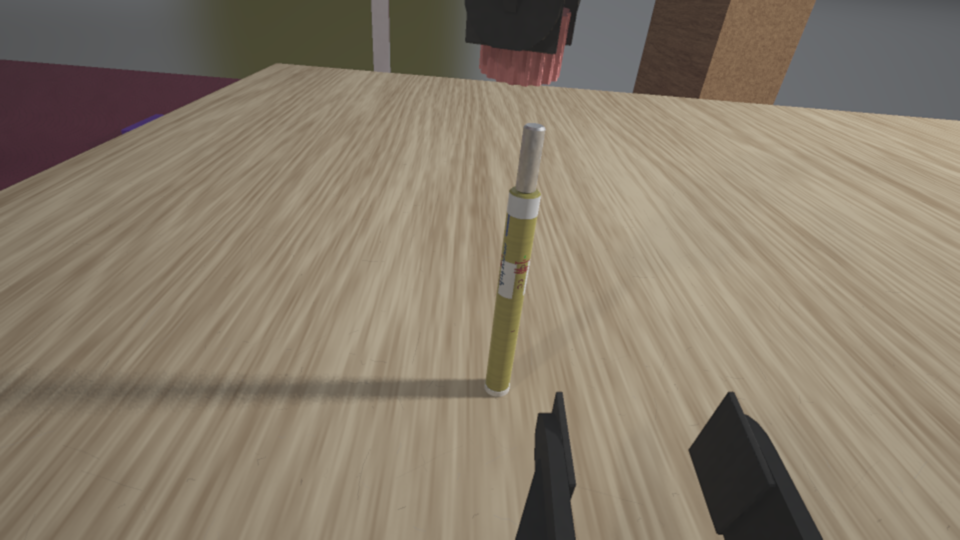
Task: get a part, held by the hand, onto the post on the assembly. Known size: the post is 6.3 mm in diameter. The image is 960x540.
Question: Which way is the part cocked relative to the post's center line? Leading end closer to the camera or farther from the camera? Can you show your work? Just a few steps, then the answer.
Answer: If it were straight, the part would be seen about 81° from end-on
It's seen about 71° from end-on
Its rear end leans 81 - 71 = 10° closer to the camera, so its leading end points farther from the camera
Final answer: farther
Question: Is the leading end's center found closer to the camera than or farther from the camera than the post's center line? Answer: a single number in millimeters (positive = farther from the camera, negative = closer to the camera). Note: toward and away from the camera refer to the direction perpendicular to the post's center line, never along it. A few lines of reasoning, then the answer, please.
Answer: Leading end at (519, 71), post at (534, 125)
Gap along the axis ≈ 13.1 mm
Pushed straight on, it lands at (513, 119)
Its miss has a component of 3.6 px farther from the camera
Scale that way ≈ 0.9 px/mm
Offset = 3.6 / 0.9 = 4.0 mm
Final answer: 4.0
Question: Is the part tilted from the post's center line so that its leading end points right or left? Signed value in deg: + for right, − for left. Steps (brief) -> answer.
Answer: Leading end at (519, 71)
10 mm back along its center line: (524, 32)
If it were straight, that would be at (523, 30)
The difference has a component of 0.4 px right
At about 3.79 px/mm, that's 0.4 / 3.79 = 0.1 mm
Its rear end leans asin(0.1 / 10) = 1° that way, so its leading end points left
Final answer: -1
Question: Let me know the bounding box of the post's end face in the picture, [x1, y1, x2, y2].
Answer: [526, 122, 543, 127]
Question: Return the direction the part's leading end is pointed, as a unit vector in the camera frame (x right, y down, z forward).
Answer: [-0.07, 0.73, 0.67]
